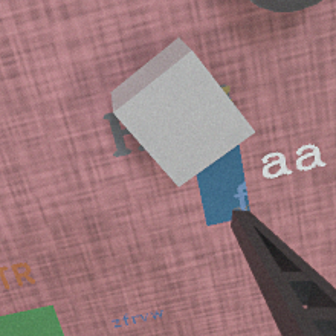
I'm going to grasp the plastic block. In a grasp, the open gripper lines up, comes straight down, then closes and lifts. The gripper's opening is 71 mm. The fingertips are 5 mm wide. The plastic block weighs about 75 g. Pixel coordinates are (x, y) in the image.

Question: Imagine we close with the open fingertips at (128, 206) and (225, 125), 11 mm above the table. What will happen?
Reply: A finger hits the plastic block on the way in.
